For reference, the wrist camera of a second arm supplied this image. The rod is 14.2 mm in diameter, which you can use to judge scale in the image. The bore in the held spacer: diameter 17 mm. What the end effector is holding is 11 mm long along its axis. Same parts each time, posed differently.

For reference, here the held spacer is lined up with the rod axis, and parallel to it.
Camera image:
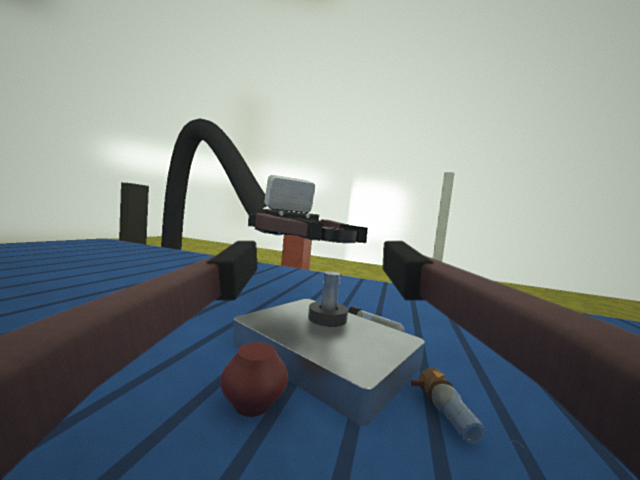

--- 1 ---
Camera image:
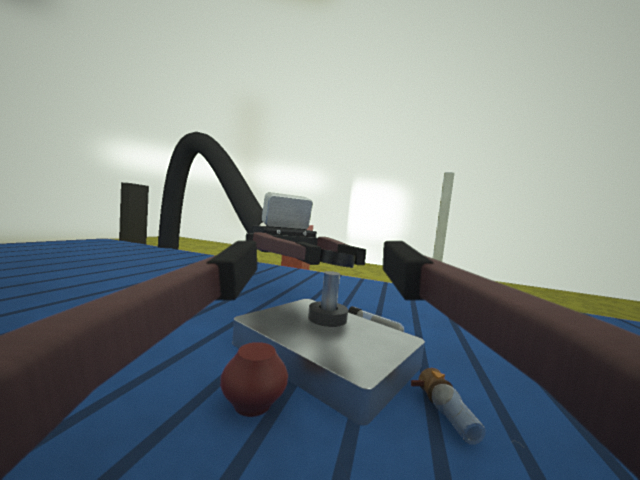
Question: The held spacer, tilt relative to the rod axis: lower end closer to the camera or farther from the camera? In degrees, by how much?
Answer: 6° closer

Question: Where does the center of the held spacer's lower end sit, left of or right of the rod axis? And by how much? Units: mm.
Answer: 0.2 mm right

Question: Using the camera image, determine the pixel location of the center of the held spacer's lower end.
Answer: [333, 263]

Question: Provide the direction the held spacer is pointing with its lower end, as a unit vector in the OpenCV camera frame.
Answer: [-0.19, 0.98, -0.01]

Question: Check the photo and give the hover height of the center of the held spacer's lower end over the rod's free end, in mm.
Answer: 9.0

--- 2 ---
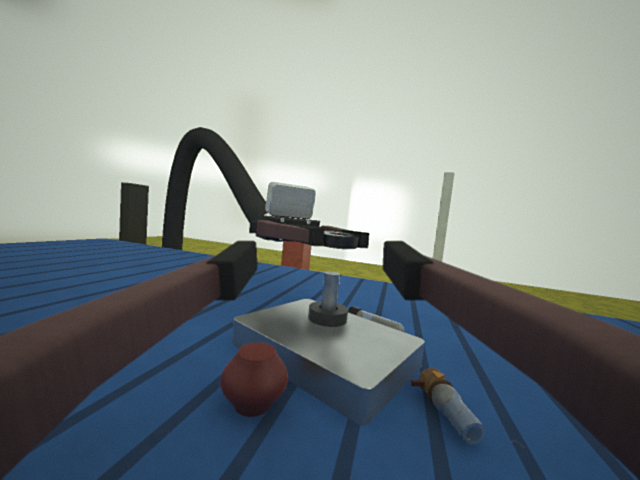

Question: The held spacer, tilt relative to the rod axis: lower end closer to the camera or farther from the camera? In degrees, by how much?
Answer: 2° farther

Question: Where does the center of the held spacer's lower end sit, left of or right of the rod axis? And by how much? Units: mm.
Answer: 1.8 mm right

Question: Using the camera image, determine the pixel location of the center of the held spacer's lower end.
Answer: [337, 245]

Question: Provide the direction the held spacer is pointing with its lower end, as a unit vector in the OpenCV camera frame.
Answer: [-0.10, 0.99, 0.12]

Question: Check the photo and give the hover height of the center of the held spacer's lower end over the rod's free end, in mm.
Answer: 24.3

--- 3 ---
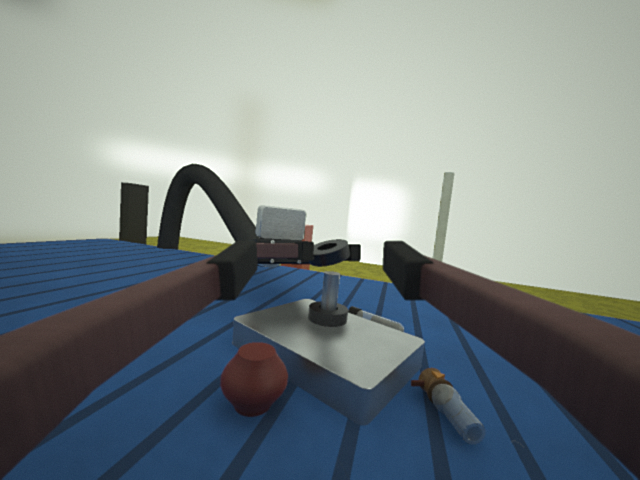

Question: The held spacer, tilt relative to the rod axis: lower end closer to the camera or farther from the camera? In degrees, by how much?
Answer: 12° farther

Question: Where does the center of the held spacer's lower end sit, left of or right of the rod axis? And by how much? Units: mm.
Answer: 3.3 mm left

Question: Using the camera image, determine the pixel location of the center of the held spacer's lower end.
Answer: [329, 258]

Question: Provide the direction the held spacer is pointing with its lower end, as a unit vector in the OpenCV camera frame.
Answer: [0.23, 0.94, 0.27]

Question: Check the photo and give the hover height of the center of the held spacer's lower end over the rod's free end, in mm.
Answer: 14.4

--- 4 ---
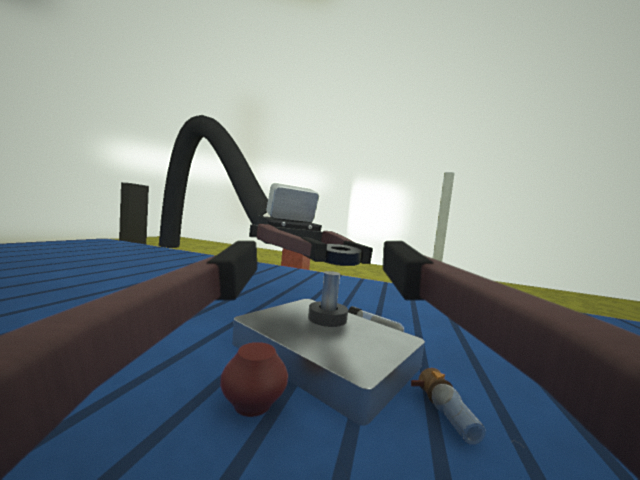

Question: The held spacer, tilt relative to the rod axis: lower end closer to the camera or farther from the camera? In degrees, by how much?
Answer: 5° farther

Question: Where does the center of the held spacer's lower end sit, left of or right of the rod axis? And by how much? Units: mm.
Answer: 5.1 mm right

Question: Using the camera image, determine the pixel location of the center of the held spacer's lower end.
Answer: [339, 260]

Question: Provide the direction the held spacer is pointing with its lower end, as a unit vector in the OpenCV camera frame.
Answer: [-0.10, 0.98, 0.17]

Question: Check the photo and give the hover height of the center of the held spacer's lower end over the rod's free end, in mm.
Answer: 12.7

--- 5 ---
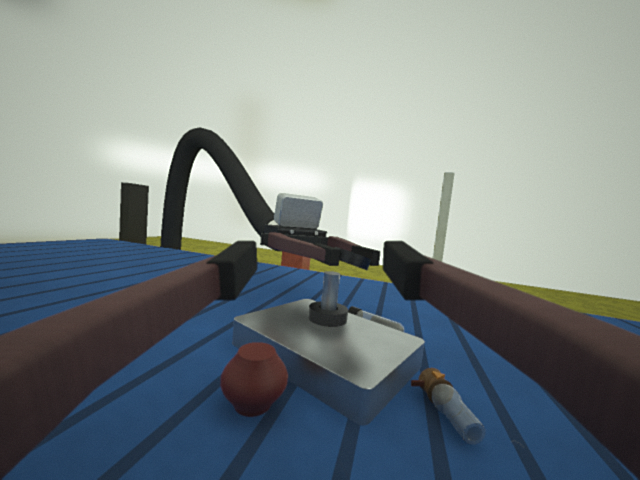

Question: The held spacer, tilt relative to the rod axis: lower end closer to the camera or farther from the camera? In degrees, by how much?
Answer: 9° closer

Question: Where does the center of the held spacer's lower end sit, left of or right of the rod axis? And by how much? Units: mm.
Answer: 14.3 mm right

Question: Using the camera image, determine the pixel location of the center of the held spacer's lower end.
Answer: [349, 264]

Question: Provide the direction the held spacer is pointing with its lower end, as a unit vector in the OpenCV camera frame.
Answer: [-0.34, 0.94, -0.04]

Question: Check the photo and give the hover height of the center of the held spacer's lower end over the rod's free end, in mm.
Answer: 7.4

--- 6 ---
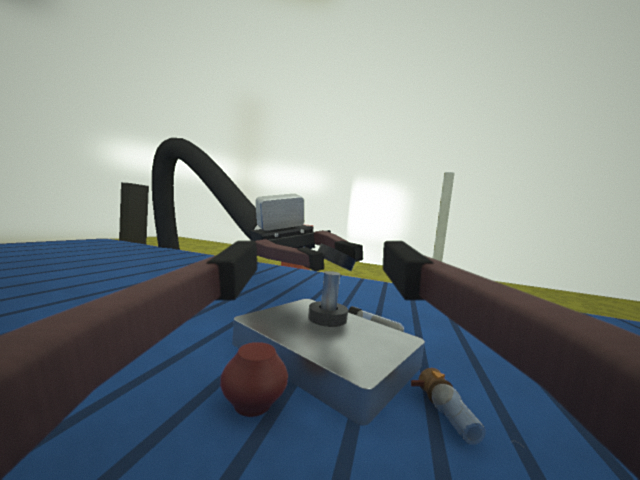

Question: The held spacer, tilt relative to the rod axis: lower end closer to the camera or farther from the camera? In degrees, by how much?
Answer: 11° closer

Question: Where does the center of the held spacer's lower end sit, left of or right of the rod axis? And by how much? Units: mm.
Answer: 0.1 mm right

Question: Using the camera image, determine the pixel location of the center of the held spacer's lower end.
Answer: [333, 262]

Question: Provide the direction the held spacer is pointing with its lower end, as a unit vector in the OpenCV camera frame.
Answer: [-0.44, 0.90, -0.08]

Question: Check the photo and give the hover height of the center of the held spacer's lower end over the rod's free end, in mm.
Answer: 8.4

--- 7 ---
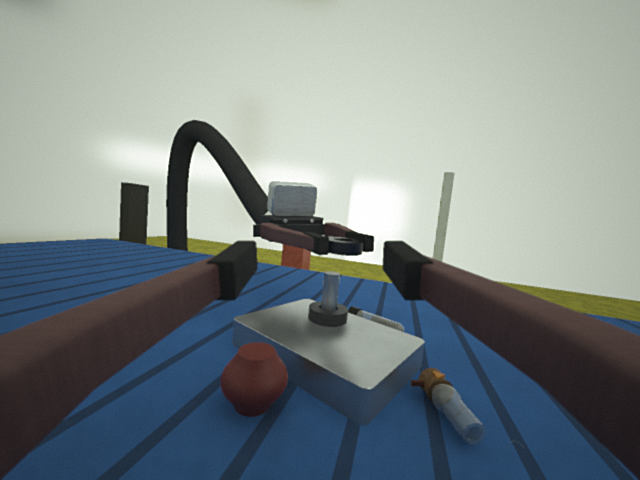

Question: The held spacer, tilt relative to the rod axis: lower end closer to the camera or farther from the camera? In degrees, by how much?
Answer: 3° farther

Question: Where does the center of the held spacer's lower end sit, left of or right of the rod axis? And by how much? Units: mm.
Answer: 6.6 mm right

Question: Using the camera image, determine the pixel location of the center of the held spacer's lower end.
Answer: [342, 251]

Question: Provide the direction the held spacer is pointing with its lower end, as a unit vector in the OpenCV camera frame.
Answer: [-0.10, 0.99, 0.13]

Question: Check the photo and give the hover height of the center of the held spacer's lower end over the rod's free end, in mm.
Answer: 19.6
